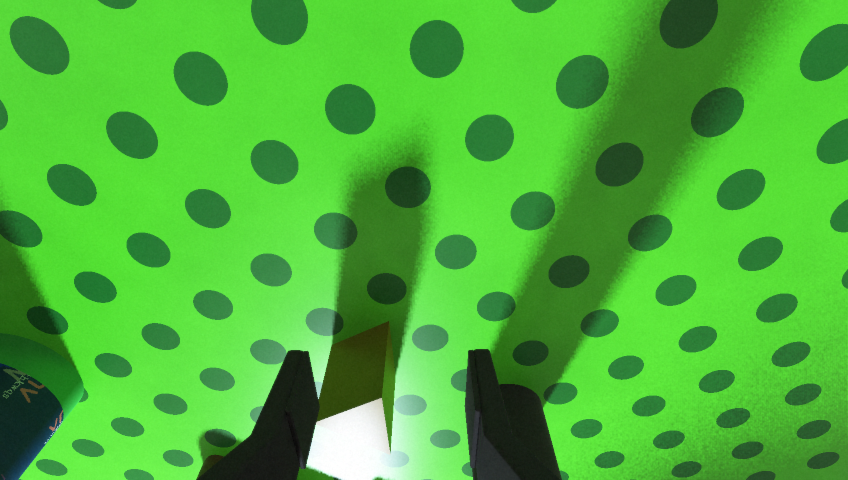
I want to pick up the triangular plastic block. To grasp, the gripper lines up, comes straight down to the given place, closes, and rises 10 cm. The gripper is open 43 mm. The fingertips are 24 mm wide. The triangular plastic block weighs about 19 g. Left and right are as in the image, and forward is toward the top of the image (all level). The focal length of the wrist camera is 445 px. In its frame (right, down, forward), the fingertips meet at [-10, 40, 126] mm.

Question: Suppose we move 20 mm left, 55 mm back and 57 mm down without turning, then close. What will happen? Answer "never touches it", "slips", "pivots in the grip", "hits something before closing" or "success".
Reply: success

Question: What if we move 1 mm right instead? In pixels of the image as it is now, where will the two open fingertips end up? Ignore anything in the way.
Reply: [316, 379] and [468, 378]

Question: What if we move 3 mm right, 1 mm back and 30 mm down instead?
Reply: [341, 310] and [467, 309]
